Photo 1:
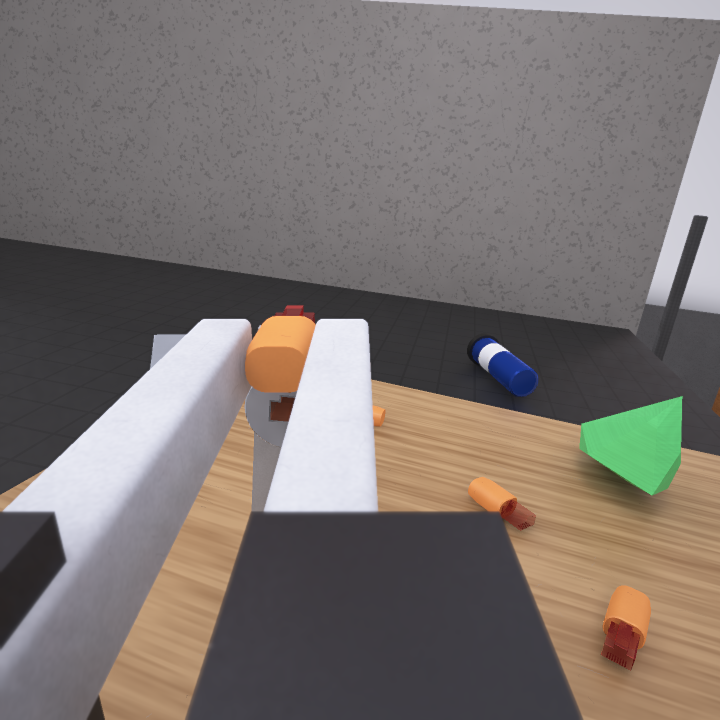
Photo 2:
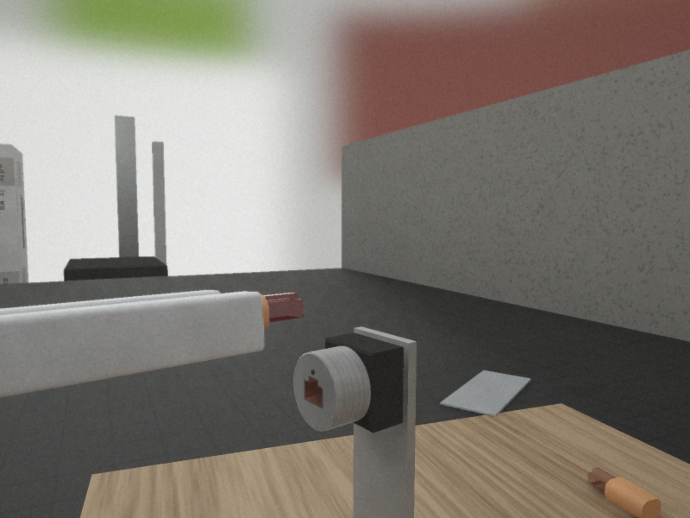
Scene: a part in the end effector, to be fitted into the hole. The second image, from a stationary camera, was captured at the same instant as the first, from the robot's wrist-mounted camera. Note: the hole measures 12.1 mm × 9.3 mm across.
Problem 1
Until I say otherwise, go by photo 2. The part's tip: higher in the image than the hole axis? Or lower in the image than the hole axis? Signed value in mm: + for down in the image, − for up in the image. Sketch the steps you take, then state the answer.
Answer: Tip at (294, 307), hole at (313, 393)
Gap along the axis ≈ 9.3 mm
Pushed straight in, it lands at (315, 304)
Its miss has a component of 86.7 px up in the image
Scale that way ≈ 2.63 px/mm
Offset = 86.7 / 2.63 = 33.0 mm
So: -33.0

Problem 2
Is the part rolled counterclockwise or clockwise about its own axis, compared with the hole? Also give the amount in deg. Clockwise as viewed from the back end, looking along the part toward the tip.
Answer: Counterclockwise, 6°

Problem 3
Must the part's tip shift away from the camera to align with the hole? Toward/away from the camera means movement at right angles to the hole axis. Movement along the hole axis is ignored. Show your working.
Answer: Photo 2: tip at (294, 307), hole at (313, 393)
Photo 1: tip at (295, 322), hole at (288, 412)
Let g be the gap along the axis, d the offset away from photo 2's camera, and s the offset downward in photo 2
s ≈ -33.0 mm
In photo 2 it looks -0.3 mm out along the axis: 0.85 g + 0.53 d + 0.05 s = -0.3
In photo 1 it looks -5.4 mm across the axis (right is positive): -0.87 d + 0.49 s = -5.4
Solving: g = 9.3 mm, d = -12.4 mm
So: Yes
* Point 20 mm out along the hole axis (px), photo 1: (279, 440)
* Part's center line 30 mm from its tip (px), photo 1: (282, 356)
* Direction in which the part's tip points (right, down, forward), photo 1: [0.00, -0.35, 0.94]
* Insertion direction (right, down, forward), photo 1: [0.00, -0.35, 0.94]
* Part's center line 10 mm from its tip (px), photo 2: (271, 310)
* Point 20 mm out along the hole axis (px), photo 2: (268, 405)
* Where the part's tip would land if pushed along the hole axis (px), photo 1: (299, 314)
